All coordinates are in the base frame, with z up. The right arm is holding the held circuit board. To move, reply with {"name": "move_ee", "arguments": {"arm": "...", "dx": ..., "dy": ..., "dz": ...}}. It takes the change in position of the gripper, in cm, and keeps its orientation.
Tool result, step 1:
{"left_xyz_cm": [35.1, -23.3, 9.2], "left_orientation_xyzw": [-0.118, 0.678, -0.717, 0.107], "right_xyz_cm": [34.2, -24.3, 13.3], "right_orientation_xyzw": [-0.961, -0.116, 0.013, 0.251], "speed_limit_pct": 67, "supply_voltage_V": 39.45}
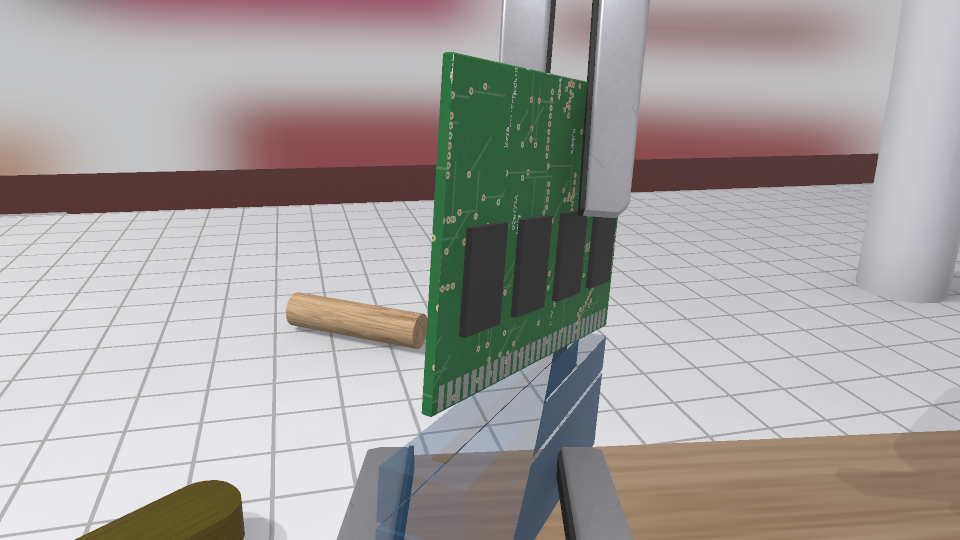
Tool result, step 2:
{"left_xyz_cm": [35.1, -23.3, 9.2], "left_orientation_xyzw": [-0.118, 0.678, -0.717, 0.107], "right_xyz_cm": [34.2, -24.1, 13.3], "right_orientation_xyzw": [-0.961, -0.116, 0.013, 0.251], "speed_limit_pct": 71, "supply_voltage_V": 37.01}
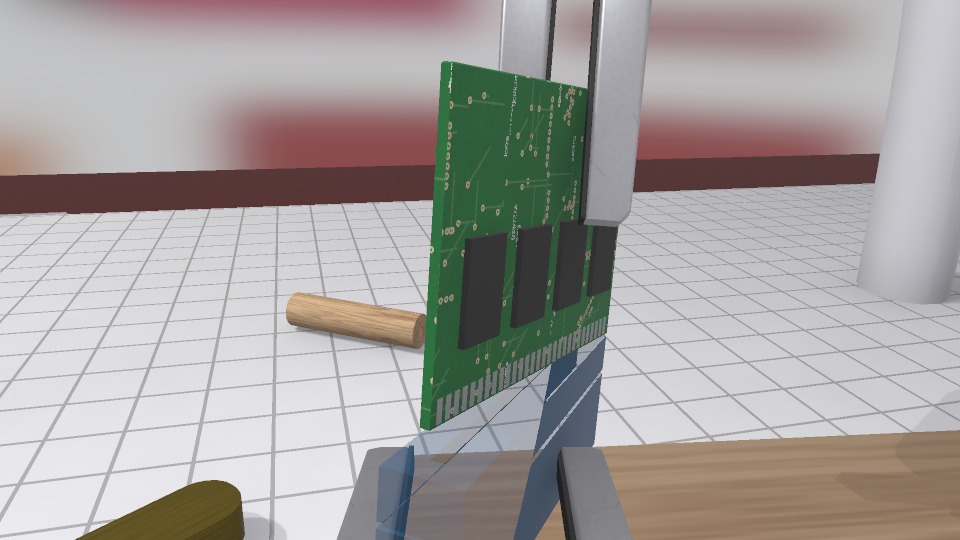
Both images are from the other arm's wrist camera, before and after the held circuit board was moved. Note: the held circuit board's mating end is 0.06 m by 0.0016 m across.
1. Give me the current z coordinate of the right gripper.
13.3 cm

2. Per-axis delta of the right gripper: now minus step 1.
[0.0, 0.2, 0.0]

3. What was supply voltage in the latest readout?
37.01 V
